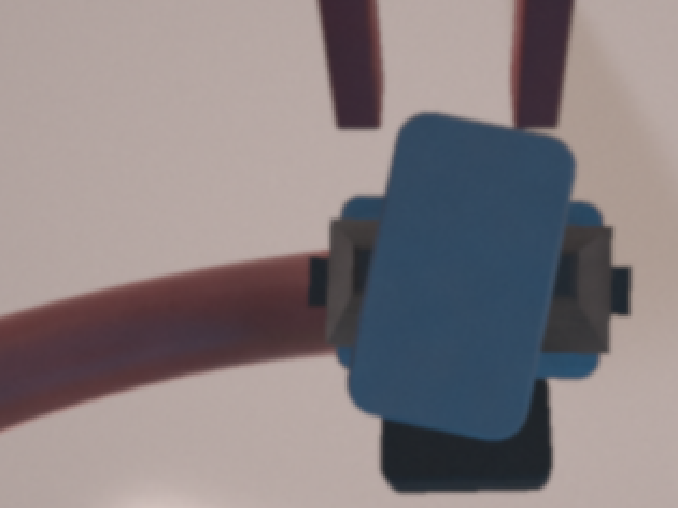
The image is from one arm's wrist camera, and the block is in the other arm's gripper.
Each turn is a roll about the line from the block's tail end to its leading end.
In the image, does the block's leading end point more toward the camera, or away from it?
Toward
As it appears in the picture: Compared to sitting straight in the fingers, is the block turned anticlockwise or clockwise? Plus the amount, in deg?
Clockwise, 10°
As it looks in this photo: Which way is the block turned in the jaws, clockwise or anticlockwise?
Clockwise
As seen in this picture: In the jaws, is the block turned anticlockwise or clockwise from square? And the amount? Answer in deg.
Clockwise, 10°
